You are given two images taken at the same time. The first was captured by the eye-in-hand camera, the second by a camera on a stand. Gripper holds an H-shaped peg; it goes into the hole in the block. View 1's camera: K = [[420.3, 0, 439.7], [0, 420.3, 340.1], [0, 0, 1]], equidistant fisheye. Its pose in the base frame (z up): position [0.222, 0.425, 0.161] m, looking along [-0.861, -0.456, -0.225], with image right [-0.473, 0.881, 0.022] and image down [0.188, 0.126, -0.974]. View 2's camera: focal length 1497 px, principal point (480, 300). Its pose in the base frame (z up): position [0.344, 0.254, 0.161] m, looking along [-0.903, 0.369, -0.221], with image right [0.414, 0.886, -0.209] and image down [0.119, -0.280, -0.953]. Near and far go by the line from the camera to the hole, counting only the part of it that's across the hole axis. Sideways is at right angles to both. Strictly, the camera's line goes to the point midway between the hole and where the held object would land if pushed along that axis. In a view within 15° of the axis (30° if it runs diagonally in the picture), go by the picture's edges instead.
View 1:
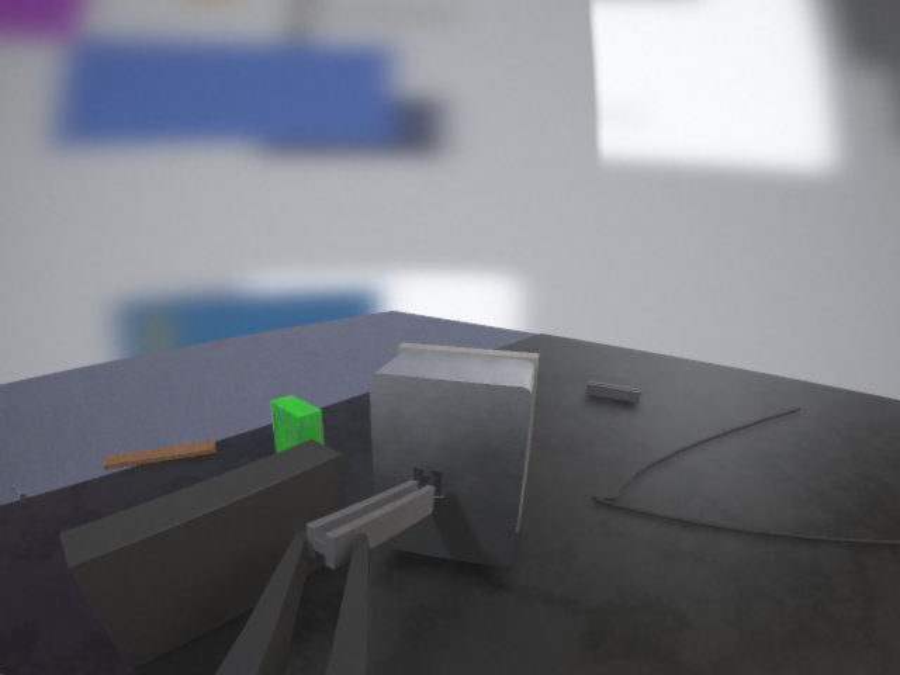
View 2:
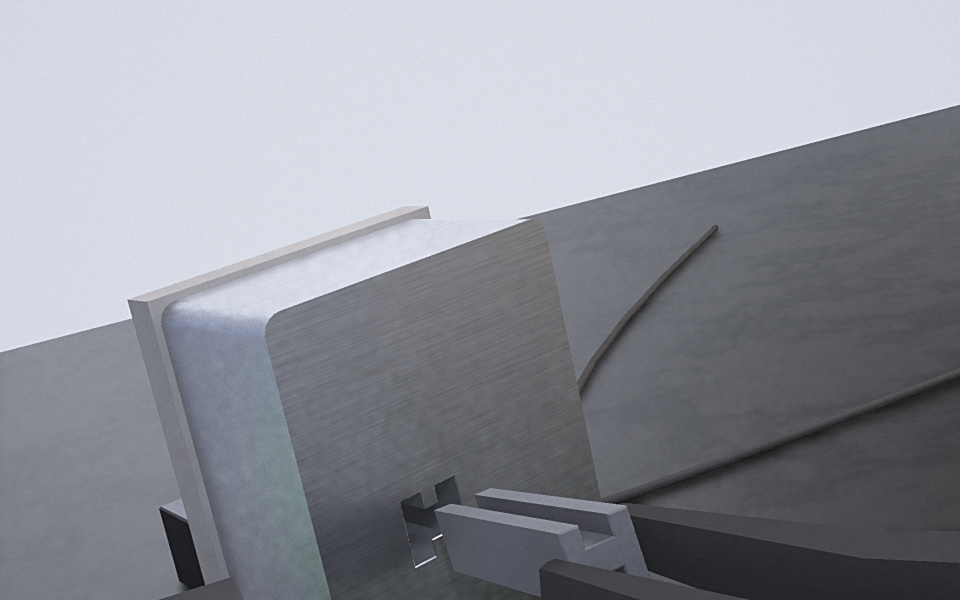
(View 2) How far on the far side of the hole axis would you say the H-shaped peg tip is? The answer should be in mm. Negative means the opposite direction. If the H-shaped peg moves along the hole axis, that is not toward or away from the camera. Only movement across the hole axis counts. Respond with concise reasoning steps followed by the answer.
View 2: tip at (472, 529), hole at (435, 520)
View 1: tip at (422, 496), hole at (427, 483)
Let g be the gap along the axis, d the offset away from view 2's camera, and s the offset downward in view 2
s ≈ -0.3 mm
In view 2 it looks 7.3 mm out along the axis: 0.62 g + 0.79 d = 7.3
In view 1 it looks 0.5 mm across the axis (right is positive): 0.98 d - 0.21 s = 0.5
Solving: g = 11.2 mm, d = 0.4 mm
Final answer: 0.4
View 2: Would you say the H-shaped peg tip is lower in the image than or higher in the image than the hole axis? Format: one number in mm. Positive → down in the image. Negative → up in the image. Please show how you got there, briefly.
Tip at (472, 529), hole at (435, 520)
Gap along the axis ≈ 11.1 mm
Pushed straight in, it lands at (437, 519)
Its miss has a component of 1.6 px up in the image
Scale that way ≈ 5.08 px/mm
Offset = 1.6 / 5.08 = 0.3 mm
Final answer: -0.3
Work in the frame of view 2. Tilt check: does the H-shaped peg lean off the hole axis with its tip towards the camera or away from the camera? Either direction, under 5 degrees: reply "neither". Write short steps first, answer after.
If it were straight, the H-shaped peg would be seen about 40° from end-on
It's seen about 19° from end-on
Its rear end leans 40 - 19 = 21° towards the camera, so its tip points away from the camera
Final answer: Away
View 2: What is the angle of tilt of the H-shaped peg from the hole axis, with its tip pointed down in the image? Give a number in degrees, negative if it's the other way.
1
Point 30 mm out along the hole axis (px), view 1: (407, 520)
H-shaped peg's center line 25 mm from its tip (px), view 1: (388, 513)
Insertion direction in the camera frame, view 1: [0.24, -0.21, 0.95]
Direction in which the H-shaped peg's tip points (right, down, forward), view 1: [0.49, 0.03, 0.87]
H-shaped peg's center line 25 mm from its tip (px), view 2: (517, 538)
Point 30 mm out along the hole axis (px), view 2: (533, 547)
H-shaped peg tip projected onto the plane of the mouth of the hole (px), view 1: (428, 483)
